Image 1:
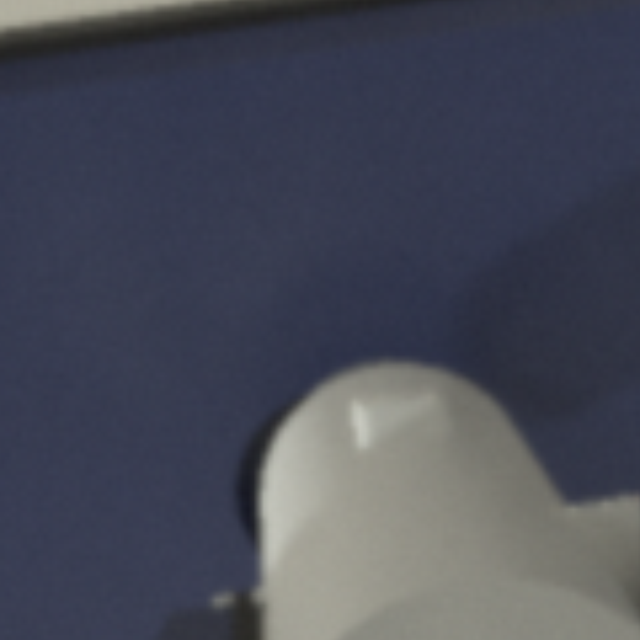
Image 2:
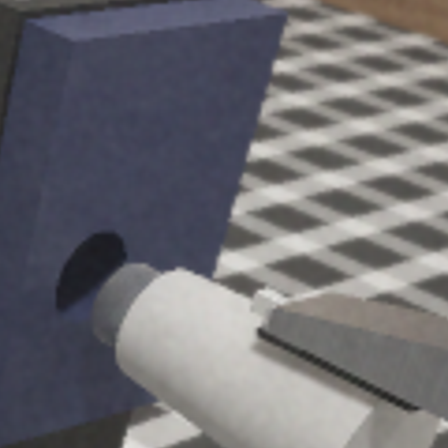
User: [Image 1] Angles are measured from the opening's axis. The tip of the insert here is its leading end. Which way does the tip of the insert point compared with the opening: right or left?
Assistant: Left
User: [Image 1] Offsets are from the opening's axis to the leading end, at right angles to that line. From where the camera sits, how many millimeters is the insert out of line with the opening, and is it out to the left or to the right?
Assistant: 3.1 mm, to the right
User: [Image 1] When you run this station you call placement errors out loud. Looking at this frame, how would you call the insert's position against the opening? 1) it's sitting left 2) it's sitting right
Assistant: 2
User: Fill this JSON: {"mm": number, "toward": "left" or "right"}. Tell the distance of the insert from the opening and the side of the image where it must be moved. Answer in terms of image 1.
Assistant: {"mm": 3.1, "toward": "left"}
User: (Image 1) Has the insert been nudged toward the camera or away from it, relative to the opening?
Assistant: Toward it
